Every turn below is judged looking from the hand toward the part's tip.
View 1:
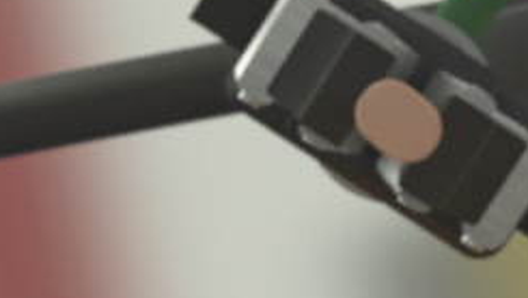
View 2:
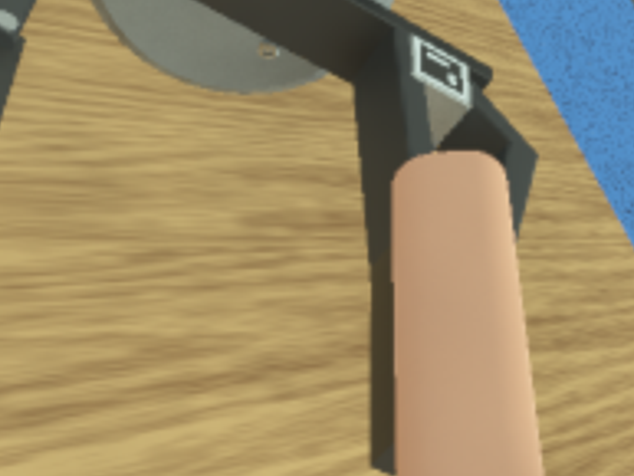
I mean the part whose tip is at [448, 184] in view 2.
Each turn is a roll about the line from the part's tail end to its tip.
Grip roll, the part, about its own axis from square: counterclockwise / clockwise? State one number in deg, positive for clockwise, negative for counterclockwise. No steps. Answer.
-6.6
